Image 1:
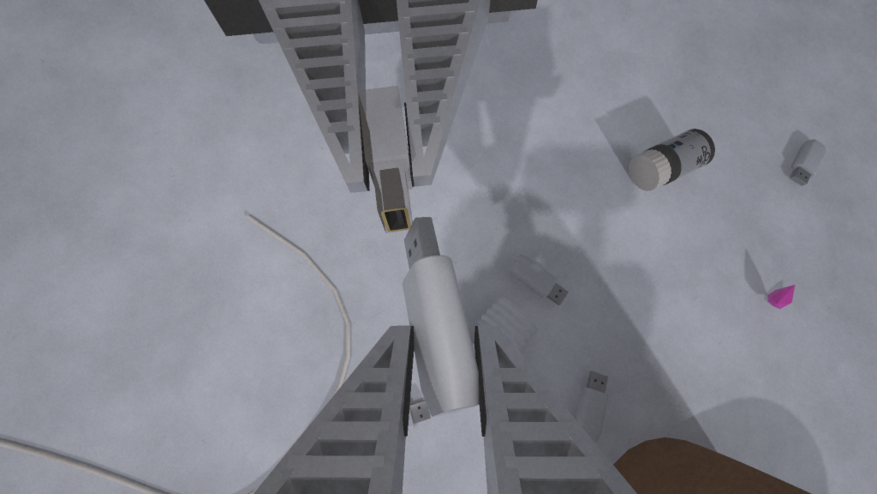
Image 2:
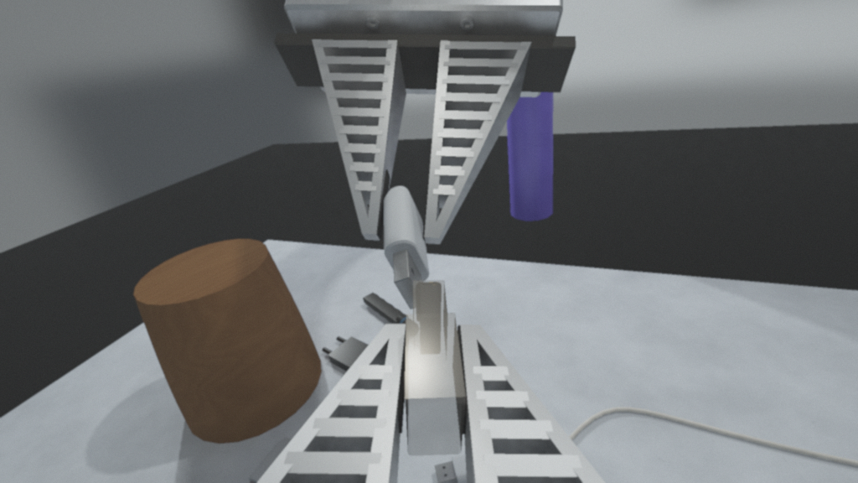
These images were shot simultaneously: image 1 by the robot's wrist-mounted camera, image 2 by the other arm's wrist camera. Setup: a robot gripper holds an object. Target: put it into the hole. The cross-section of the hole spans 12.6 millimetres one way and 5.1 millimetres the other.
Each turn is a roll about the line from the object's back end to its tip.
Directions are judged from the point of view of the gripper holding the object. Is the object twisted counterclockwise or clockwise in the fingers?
clockwise
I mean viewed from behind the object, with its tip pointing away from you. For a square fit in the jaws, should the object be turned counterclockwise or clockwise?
counterclockwise
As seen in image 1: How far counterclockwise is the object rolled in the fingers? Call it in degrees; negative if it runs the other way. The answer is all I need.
-19
